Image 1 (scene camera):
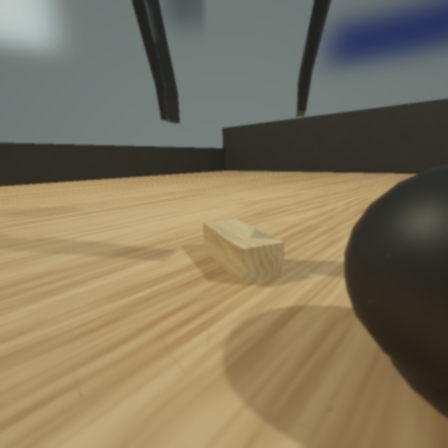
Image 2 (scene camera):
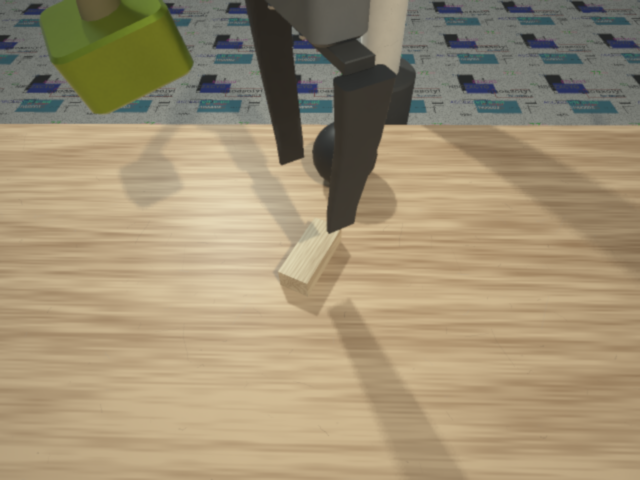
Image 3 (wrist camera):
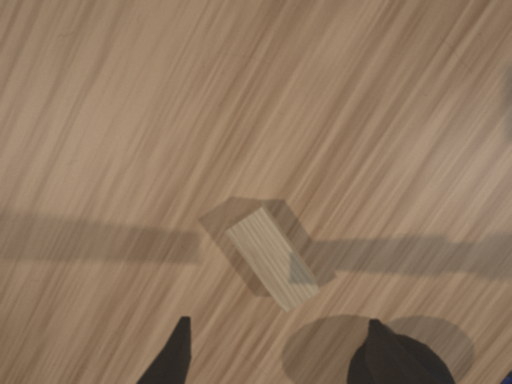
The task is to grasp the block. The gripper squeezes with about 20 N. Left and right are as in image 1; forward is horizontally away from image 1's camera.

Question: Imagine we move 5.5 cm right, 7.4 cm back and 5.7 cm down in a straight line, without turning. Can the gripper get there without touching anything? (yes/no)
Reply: no
